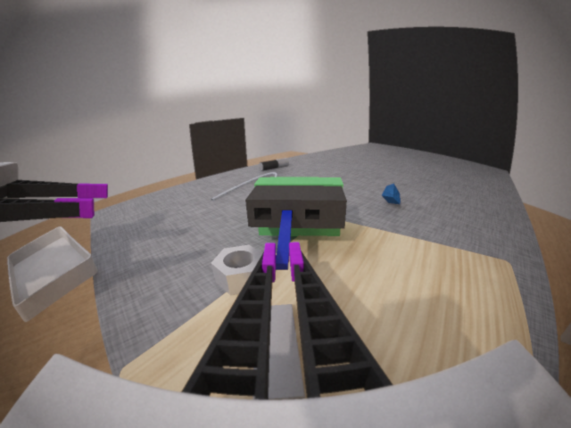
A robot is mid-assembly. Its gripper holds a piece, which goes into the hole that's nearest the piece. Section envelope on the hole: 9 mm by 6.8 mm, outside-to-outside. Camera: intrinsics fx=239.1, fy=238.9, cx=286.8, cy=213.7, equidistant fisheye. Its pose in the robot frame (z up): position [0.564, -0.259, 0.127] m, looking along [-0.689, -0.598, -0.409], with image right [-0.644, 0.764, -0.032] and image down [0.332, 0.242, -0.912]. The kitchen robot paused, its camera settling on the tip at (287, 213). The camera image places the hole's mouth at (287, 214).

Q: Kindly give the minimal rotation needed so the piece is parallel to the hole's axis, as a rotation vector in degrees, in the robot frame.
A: [3, -4, -3]
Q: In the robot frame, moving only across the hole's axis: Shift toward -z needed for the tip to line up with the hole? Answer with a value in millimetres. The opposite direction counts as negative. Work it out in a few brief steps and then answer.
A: Move to the right ≈ 0.3 mm, along [-0.54, 0.80, -0.26]
Move away from the viewer ≈ 1.6 mm, along [0.14, -0.21, -0.97]
z: 0.3 × -0.26 + 1.6 × -0.97 = -1.6 mm
Final answer: 1.6
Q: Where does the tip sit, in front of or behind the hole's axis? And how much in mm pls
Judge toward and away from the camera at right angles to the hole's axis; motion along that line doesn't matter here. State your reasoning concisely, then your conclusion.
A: Tip at (287, 213), hole at (287, 214)
Gap along the axis ≈ 1.9 mm
Pushed straight in, it lands at (287, 212)
Its miss has a component of 1.7 px toward the viewer
Scale that way ≈ 1.06 px/mm
Offset = 1.7 / 1.06 = 1.6 mm
Final answer: in front, 1.6 mm
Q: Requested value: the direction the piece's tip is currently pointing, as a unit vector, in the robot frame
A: [-0.79, -0.60, 0.09]
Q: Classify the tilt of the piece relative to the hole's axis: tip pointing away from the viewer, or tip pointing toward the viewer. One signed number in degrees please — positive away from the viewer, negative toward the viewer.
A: -4
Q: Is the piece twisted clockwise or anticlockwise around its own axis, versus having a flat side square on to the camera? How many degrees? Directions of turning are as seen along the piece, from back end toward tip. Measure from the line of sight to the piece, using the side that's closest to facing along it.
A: Unclear from this view: probably between 17° clockwise and 12° anticlockwise. I'd look again from closer, or from another side.
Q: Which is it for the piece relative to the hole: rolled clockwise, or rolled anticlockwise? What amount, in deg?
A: Hard to tell from this view: somewhere between 6° clockwise and 22° anticlockwise. I'd look again from closer, or from another side.
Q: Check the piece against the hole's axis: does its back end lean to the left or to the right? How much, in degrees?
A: right, 4°
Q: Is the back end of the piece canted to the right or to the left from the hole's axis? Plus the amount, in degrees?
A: right, 4°
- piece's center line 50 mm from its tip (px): (283, 249)
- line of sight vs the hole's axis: 25°
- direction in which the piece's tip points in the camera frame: [0.05, -0.49, 0.87]
